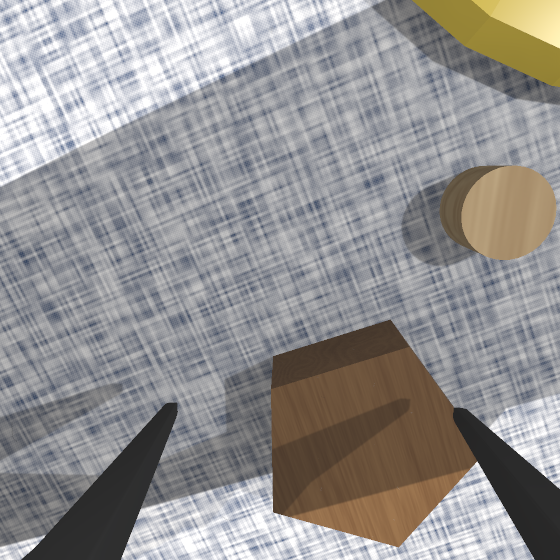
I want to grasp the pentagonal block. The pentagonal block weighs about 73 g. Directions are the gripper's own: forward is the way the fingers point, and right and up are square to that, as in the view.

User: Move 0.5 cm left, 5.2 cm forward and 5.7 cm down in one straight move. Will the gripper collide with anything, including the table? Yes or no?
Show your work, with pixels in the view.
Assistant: Path of the gripper's tip: [315, 410] to [293, 469]
Height above the table: 4.7 cm to -0.5 cm
After 2.7 cm, a finger hits the pentagonal block at [426, 442].
Answer: Yes

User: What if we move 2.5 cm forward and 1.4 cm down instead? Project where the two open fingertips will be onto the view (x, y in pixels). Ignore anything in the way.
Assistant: [193, 408] and [426, 413]

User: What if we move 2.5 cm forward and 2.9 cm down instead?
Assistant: [195, 445] and [422, 450]
